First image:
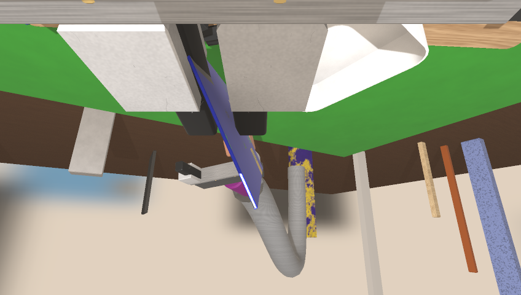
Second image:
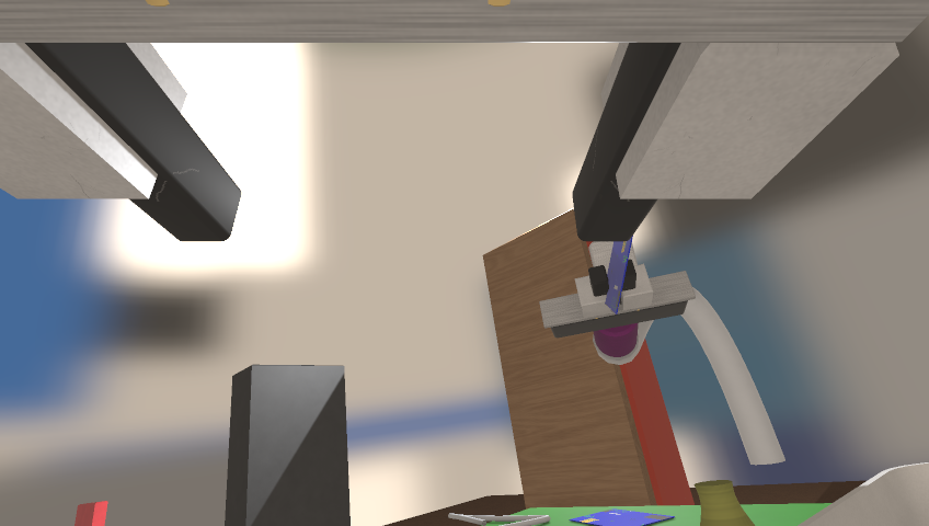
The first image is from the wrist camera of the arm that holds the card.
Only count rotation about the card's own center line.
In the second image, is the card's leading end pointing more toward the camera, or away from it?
toward
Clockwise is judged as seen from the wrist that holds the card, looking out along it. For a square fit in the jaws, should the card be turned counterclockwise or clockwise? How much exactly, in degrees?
24° clockwise
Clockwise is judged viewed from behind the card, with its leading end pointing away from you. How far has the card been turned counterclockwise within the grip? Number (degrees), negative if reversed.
24
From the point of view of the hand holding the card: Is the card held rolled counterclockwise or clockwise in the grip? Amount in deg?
24° counterclockwise
